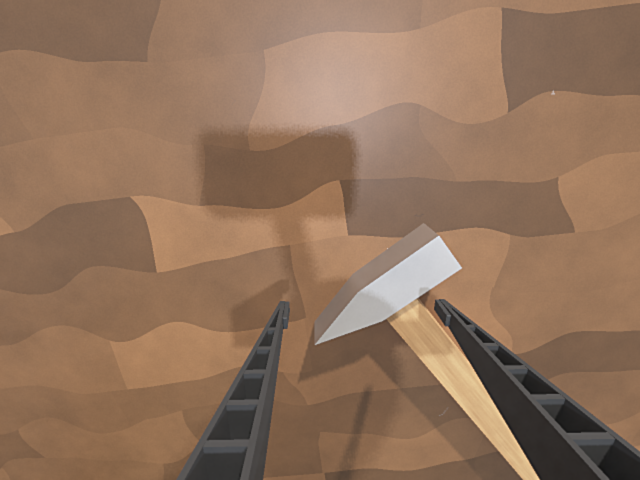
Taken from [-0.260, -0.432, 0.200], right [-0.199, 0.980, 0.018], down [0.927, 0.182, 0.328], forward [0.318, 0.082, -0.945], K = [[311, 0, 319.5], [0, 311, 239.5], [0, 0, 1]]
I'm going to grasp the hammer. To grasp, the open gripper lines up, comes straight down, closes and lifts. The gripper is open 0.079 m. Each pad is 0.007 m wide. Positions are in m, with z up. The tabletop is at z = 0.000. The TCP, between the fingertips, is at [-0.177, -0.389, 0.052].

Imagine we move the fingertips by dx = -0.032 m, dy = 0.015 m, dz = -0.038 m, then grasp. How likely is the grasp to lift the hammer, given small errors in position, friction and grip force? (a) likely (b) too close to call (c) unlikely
c
